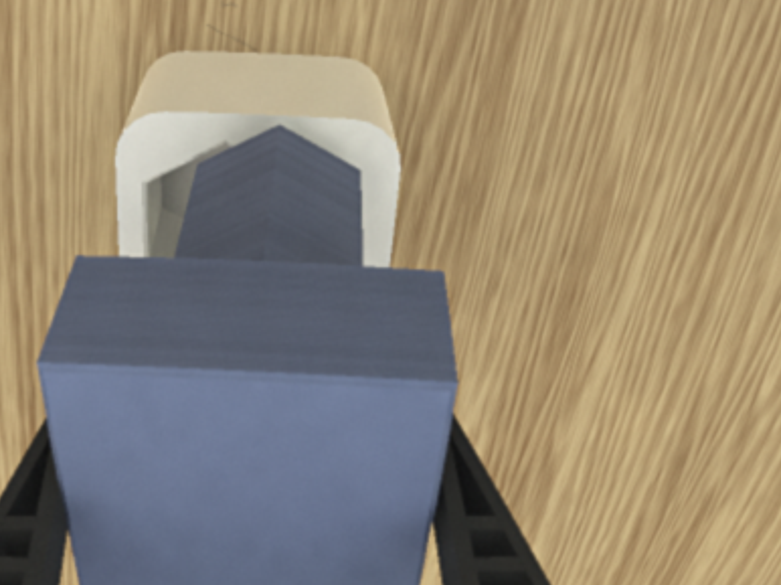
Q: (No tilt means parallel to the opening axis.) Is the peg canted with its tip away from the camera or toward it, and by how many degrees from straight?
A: Tip toward the camera, 5°

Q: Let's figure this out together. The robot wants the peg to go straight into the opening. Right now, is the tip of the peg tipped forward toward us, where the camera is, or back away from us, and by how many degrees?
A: Forward toward us, 5 degrees.

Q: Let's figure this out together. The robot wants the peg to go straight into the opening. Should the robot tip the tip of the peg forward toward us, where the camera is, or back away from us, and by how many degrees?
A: Back away from us, 5 degrees.

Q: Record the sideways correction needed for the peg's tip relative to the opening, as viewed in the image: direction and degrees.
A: Left, 2°

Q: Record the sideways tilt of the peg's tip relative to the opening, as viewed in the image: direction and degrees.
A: Right, 2°

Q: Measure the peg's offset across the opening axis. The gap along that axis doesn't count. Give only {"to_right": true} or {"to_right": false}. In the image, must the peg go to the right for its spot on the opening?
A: {"to_right": false}

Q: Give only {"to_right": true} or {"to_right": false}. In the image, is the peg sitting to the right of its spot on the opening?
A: {"to_right": true}

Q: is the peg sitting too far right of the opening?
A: yes

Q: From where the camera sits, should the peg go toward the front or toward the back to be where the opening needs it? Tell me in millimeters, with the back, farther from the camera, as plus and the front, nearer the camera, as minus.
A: +12 mm
